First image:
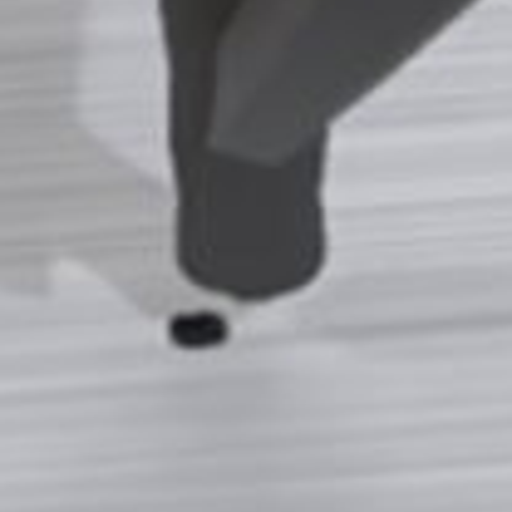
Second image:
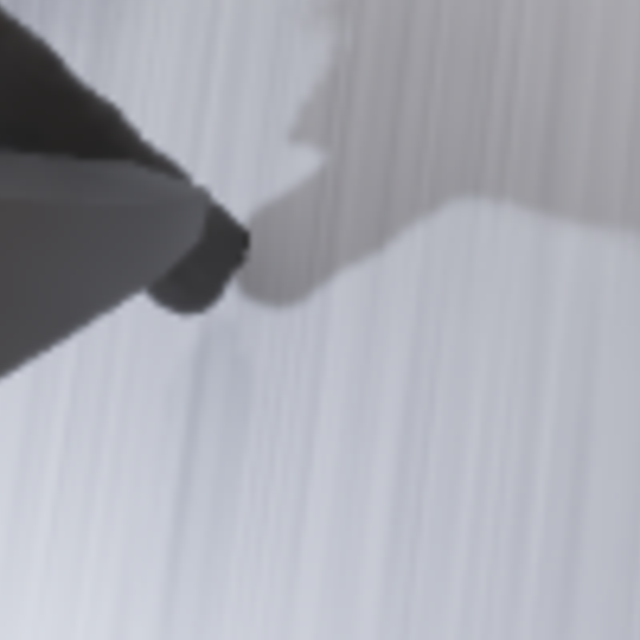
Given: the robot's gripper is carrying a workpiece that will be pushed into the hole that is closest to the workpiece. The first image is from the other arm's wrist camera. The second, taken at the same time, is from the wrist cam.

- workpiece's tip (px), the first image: (251, 288)
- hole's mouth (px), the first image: (198, 329)
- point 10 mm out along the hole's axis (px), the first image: (205, 249)
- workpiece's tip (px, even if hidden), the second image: (213, 275)
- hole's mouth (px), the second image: (230, 246)
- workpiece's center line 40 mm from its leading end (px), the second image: (46, 135)
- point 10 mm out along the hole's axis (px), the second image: (200, 225)
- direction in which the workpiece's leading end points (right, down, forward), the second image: [0.39, 0.36, 0.85]
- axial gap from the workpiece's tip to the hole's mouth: 4.6 mm
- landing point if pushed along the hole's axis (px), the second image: (227, 284)
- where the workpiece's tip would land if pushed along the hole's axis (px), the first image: (247, 324)
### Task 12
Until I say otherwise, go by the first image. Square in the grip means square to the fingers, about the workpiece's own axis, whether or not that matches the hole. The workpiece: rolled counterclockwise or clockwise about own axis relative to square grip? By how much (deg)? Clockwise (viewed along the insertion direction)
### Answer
Hard to tell from this view: probably between 17.0° clockwise and 12.0° counterclockwise. I'd look again from closer, or from another side.
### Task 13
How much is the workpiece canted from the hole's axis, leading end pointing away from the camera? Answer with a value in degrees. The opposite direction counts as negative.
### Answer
4.9
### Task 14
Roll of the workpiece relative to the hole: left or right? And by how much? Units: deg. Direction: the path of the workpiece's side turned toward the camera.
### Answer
Hard to tell from this view: somewhere between 30.0° left and 2.0° left. I'd look again from closer, or from another side.
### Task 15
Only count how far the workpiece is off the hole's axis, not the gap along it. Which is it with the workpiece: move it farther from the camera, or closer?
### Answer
Move it closer to the camera, 1.1 mm.
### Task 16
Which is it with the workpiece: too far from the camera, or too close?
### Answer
Too far from the camera, 1.1 mm.
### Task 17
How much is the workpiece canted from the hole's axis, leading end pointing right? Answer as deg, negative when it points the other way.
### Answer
4.5
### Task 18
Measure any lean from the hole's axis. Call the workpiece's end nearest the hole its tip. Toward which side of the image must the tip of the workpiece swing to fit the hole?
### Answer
Left
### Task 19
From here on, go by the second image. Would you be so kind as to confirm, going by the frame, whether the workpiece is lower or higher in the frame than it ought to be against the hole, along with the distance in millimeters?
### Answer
Lower, 3.9 mm
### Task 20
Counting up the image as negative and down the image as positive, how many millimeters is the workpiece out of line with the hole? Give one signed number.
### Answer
+3.9 mm
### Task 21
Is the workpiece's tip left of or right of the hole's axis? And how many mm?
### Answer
left, 0.4 mm
